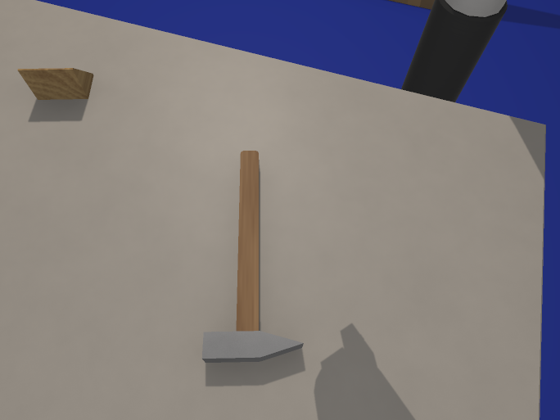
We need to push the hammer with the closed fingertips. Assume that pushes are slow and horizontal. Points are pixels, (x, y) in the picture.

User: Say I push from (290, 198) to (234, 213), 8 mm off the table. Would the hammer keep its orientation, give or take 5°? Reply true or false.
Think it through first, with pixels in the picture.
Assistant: In the picture, it goes mostly left.
The center of mass is at (244, 330).
The push's line passes above the center of mass.
Pushing left, above the center of mass, turns it counterclockwise.
Answer: false
